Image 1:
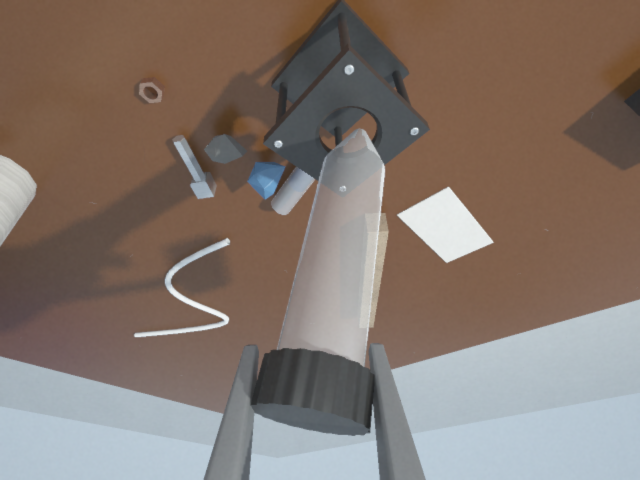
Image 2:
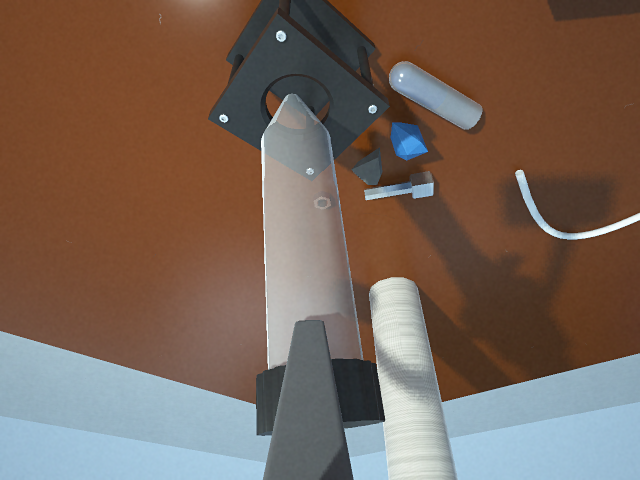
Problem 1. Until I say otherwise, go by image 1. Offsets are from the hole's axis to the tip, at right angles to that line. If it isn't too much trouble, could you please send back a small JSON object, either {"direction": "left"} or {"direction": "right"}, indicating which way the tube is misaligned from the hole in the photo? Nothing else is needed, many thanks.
{"direction": "right"}
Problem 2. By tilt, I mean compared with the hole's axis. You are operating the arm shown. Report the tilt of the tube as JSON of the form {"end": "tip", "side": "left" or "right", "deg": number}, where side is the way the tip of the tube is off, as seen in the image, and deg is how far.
{"end": "tip", "side": "right", "deg": 12}
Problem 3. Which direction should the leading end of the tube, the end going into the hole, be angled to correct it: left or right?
left
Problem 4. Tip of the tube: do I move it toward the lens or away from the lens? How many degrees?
Away from the lens, 2°
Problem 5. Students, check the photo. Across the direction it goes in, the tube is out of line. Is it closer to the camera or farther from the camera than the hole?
Closer
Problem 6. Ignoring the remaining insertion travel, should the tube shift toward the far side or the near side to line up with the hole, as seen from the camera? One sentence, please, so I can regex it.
It should shift toward the far side.
